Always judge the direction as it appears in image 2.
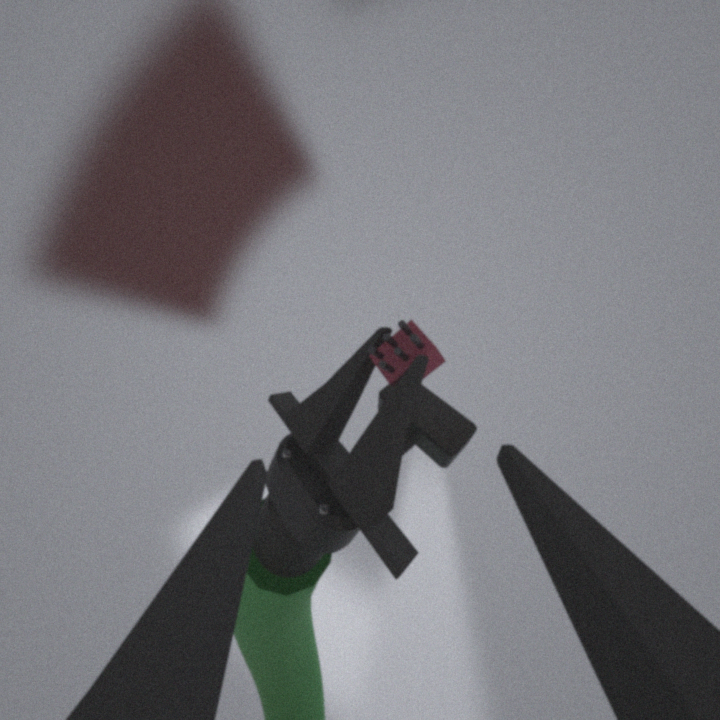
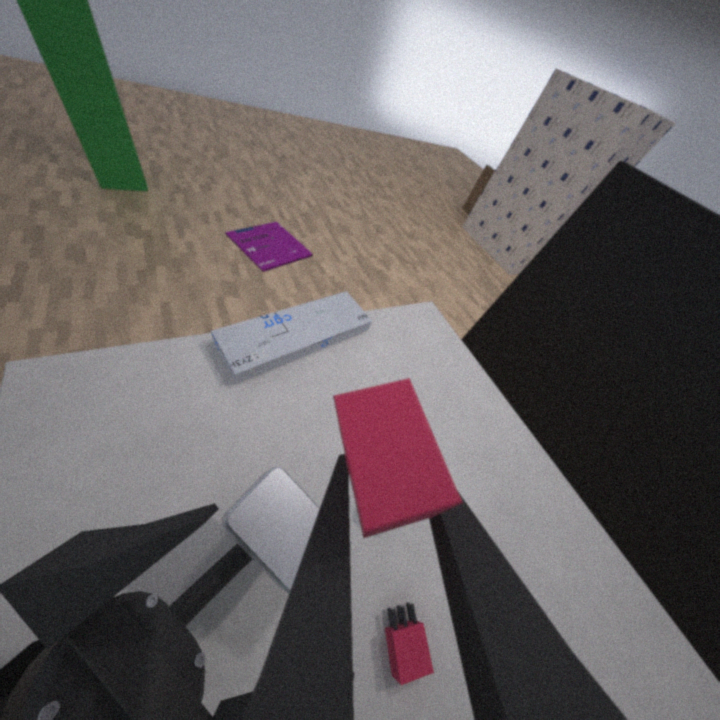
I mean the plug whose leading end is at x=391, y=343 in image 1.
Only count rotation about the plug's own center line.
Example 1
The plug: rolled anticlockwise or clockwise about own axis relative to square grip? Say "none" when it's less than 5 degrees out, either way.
anticlockwise
